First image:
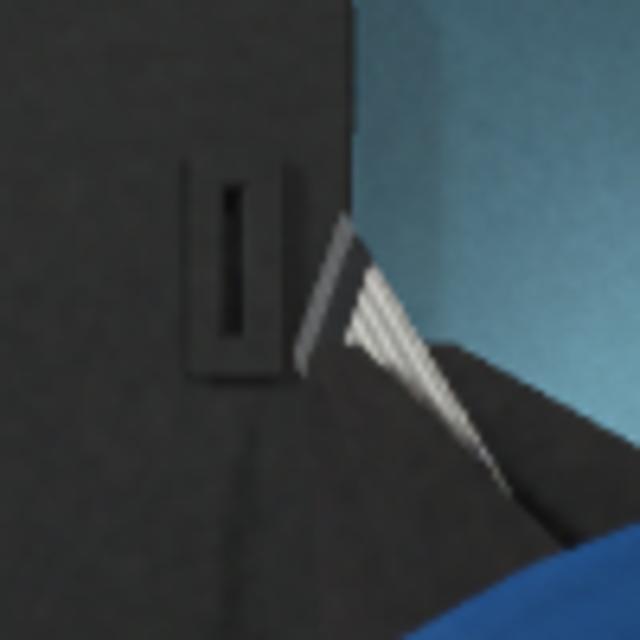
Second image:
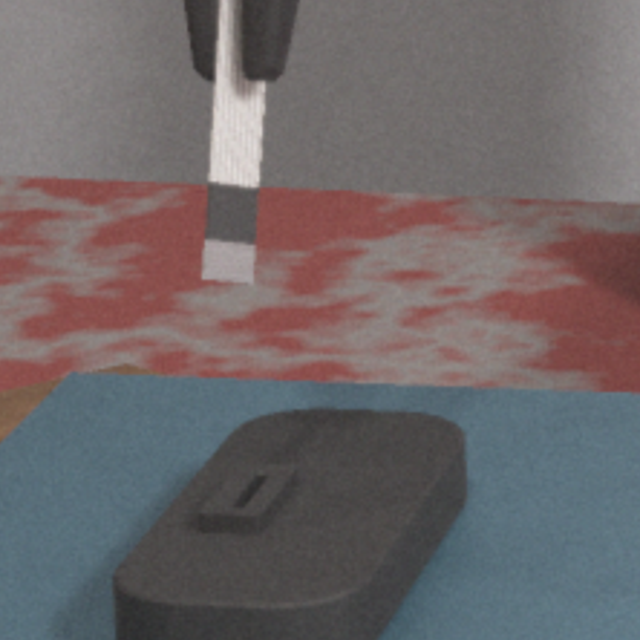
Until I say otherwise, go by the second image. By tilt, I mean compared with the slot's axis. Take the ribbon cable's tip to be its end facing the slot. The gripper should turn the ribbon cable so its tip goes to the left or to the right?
So the tip goes to the right.

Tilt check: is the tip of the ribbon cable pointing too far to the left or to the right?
left

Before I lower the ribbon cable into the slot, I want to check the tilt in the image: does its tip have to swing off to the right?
Yes

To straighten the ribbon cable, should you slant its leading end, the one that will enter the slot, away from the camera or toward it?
away

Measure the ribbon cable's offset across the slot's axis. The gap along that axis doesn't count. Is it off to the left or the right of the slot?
left

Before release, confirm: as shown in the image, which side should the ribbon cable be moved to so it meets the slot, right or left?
Right

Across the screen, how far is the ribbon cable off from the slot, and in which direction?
1 mm to the left

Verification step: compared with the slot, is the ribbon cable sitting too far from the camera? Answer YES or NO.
YES
